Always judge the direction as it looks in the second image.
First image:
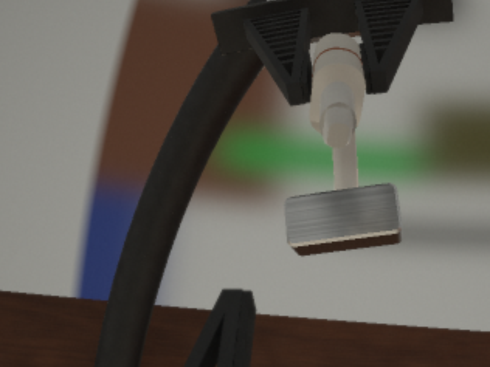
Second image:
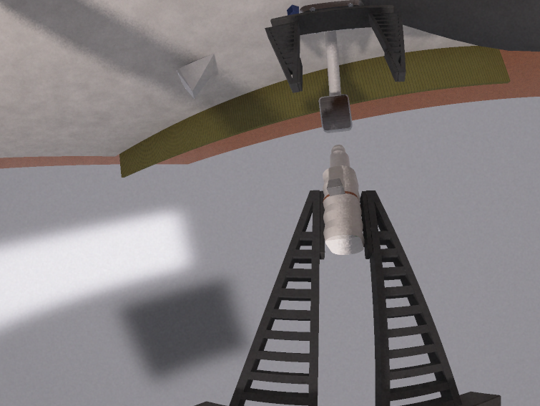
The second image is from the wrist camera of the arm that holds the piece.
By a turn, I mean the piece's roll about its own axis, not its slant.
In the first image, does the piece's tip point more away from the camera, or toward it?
Toward
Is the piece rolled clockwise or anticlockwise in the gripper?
Anticlockwise
